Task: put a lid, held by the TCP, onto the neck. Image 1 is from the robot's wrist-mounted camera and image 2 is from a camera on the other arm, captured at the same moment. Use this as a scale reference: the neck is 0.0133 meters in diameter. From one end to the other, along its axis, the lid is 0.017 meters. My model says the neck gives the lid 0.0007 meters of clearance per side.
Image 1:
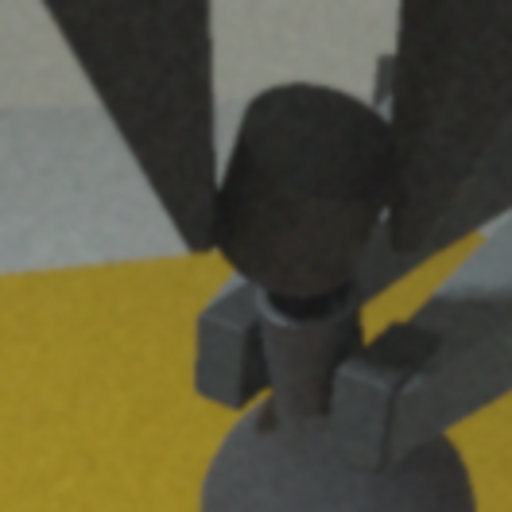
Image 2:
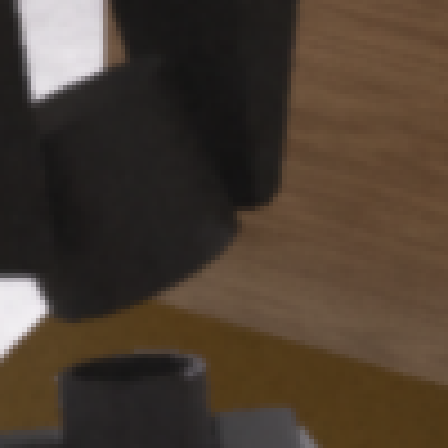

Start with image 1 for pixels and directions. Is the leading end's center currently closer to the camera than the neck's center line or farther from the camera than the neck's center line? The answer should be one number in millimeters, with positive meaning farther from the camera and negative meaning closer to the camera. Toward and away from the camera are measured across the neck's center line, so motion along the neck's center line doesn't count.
0.7
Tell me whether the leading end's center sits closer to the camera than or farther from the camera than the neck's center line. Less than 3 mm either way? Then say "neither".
neither
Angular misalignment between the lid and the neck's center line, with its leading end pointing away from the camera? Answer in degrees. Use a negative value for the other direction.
7.0
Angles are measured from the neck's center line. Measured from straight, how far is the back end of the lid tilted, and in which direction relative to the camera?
7.0°, toward the camera
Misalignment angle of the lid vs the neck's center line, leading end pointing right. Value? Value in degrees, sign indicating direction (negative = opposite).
-21.1
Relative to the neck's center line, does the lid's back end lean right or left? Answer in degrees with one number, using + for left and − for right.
-21.1
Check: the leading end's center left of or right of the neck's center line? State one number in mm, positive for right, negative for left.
-2.0
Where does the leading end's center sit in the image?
(284, 236)
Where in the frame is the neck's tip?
(307, 287)
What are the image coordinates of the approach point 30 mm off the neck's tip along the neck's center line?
(282, 93)
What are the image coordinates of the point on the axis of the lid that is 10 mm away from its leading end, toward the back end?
(307, 179)
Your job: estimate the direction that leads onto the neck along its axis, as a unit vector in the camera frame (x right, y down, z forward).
[0.11, 0.72, 0.68]
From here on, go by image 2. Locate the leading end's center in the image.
(146, 268)
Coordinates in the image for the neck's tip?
(131, 367)
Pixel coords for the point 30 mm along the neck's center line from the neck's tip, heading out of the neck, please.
(103, 30)
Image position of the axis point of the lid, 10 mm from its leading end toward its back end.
(97, 170)
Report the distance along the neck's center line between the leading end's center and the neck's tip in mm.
8.6 mm
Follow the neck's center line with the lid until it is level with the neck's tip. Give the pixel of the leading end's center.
(153, 363)
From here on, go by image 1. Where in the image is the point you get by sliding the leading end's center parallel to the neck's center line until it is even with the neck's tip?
(291, 286)
